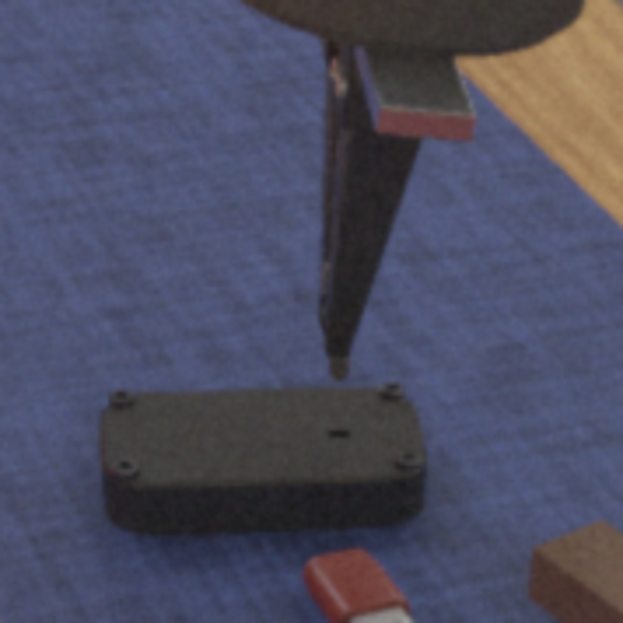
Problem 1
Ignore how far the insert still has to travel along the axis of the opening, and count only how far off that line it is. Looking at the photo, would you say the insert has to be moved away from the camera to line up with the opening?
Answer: No
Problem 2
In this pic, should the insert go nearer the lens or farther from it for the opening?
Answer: Nearer
